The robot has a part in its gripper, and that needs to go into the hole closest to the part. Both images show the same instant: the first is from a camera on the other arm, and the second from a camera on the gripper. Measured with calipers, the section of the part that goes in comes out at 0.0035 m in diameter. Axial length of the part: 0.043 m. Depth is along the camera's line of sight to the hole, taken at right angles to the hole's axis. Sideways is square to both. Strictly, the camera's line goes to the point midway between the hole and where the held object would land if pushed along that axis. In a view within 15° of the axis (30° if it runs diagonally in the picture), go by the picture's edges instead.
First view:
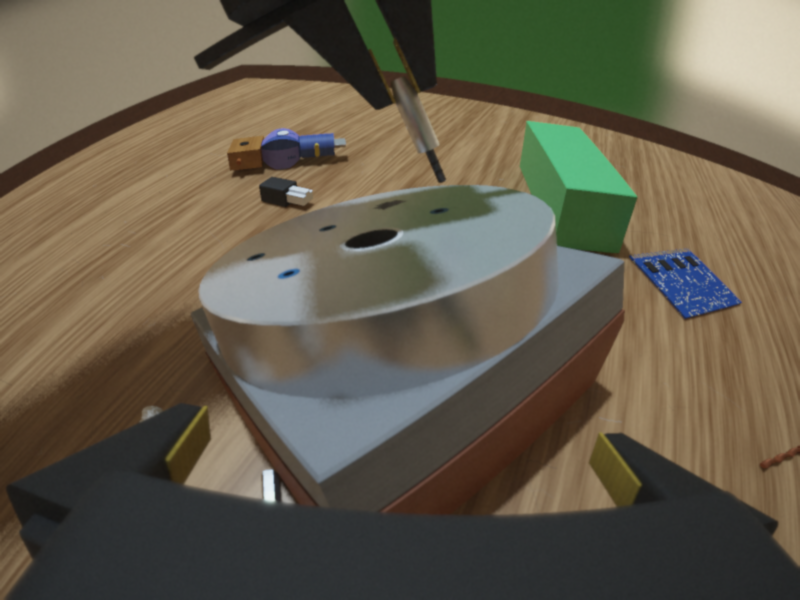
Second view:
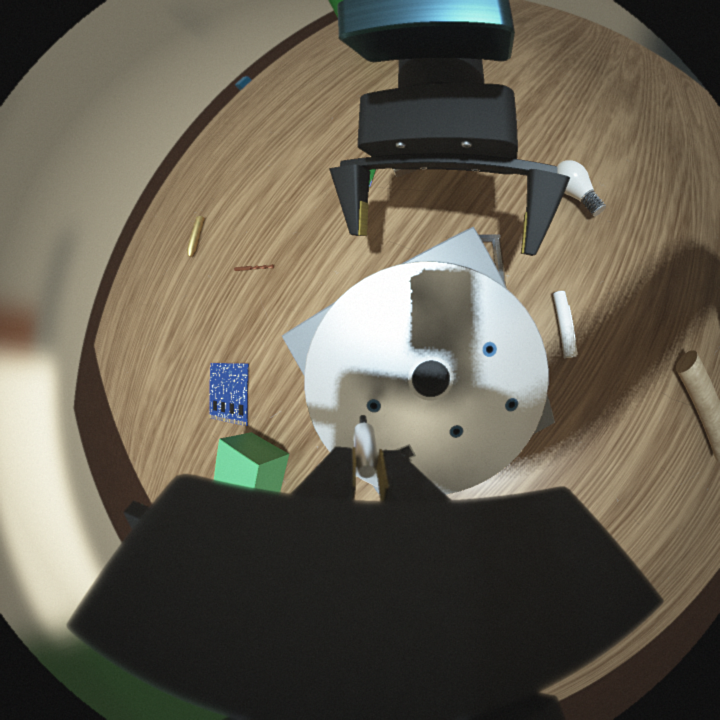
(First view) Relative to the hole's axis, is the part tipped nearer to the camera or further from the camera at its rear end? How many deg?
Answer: 1 deg nearer
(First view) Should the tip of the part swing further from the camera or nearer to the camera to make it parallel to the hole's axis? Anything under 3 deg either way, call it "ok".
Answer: ok
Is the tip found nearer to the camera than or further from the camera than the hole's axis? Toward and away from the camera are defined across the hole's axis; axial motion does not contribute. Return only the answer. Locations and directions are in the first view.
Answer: further
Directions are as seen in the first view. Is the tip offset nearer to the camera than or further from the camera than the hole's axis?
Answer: further
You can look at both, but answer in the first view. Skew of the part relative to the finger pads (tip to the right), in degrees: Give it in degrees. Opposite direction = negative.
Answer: 0
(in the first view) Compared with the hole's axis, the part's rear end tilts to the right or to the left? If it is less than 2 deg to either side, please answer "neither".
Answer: left
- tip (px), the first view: (442, 181)
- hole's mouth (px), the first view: (439, 211)
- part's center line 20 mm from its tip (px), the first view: (422, 134)
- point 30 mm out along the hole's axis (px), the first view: (425, 134)
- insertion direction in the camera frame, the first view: [0.19, 0.89, 0.41]
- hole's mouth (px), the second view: (373, 405)
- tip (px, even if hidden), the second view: (362, 417)
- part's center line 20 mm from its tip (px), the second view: (364, 438)
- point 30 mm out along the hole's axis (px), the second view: (362, 433)
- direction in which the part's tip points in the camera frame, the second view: [-0.02, -0.25, 0.97]
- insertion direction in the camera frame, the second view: [0.20, -0.22, 0.95]
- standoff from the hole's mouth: 11 mm
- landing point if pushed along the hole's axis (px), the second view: (366, 409)
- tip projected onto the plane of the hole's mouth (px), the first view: (447, 207)
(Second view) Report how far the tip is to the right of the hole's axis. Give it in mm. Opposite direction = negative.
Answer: -3
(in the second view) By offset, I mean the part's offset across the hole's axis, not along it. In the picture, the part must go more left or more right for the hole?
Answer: More right
